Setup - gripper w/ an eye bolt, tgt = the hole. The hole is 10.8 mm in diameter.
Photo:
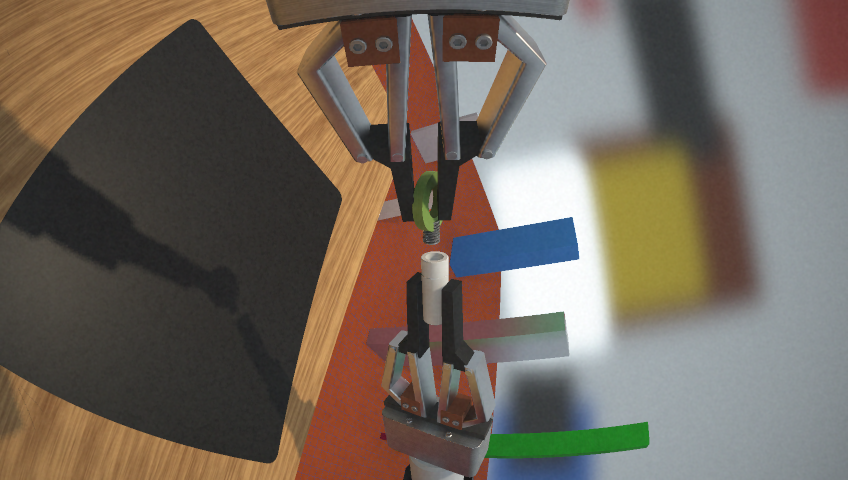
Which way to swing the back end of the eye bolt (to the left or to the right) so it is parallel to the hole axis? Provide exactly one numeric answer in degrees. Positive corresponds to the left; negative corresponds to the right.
1.3

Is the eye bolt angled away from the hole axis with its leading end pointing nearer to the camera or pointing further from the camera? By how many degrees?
0.0 deg

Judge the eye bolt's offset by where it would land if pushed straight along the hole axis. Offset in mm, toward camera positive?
2.2 mm

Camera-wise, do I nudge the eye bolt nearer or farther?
farther

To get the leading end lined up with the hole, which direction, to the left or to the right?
Right

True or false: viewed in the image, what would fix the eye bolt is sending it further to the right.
True
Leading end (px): (431, 241)
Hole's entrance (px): (434, 256)
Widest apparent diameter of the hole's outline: 18 px
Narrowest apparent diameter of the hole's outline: 8 px
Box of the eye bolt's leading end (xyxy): [422, 238, 439, 245]
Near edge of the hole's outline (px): (434, 260)
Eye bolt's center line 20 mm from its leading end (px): (431, 208)
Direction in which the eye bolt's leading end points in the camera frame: [0.01, 0.93, 0.37]
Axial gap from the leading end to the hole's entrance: 10.5 mm
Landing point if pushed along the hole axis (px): (431, 258)
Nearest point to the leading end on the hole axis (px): (434, 240)
